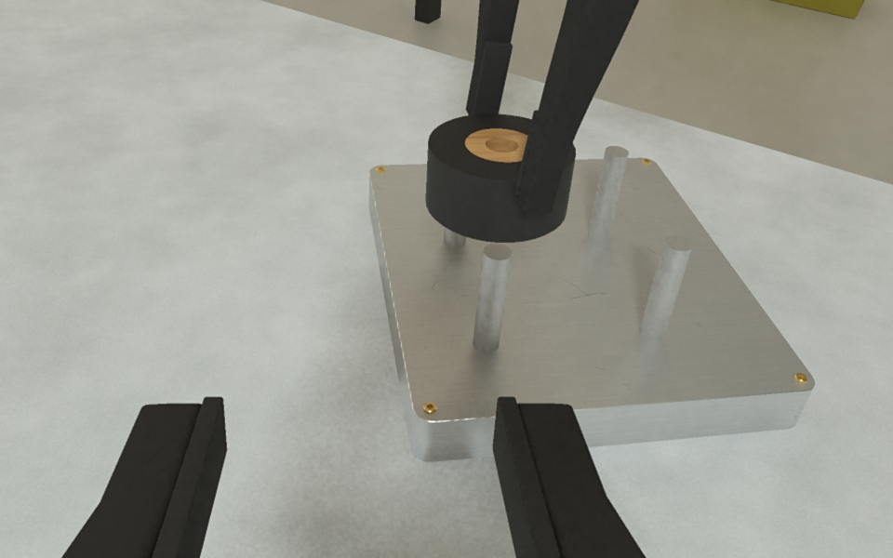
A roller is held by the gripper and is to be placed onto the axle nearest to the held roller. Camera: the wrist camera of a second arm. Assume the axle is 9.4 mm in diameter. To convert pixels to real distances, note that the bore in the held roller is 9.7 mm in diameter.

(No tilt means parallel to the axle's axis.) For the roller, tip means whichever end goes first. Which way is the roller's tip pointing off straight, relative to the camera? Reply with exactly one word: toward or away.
toward

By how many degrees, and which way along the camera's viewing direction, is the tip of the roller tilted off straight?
2° toward the camera

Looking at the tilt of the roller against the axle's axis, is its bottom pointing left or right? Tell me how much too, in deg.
1° right

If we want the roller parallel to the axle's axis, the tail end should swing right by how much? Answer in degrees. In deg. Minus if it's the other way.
1

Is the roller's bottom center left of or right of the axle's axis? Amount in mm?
2.4 mm left

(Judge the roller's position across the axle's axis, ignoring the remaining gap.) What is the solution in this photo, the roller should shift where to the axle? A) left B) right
B

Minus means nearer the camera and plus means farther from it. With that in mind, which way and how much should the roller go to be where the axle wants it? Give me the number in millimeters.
+7.0 mm
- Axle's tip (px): (497, 251)
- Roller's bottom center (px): (495, 205)
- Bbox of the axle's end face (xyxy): [483, 243, 511, 260]
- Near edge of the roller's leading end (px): (490, 243)
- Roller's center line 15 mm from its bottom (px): (500, 161)
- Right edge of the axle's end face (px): (511, 253)
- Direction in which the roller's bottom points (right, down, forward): [-0.05, 0.81, 0.58]

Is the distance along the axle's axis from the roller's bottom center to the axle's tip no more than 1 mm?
No
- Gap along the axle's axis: 21.9 mm
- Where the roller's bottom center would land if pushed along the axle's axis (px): (488, 263)
